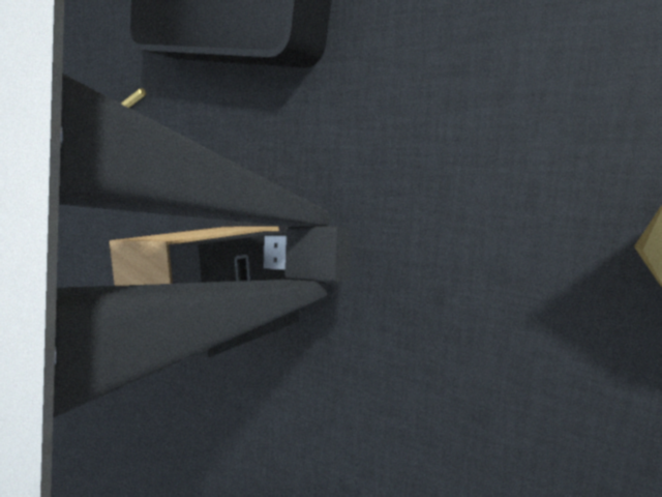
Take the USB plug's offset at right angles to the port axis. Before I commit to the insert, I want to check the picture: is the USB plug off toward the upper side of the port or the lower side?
It's off toward the upper side in the picture.
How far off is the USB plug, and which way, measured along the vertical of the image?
9 mm toward the top
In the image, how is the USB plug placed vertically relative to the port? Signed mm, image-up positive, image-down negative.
+9 mm
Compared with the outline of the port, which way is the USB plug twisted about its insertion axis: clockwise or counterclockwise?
It's twisted clockwise.
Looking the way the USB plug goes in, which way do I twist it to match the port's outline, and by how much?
Counterclockwise, 9°
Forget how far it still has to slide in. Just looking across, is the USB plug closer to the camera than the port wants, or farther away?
farther away
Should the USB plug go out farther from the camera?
No
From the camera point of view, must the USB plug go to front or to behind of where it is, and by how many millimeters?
To front, 3 mm
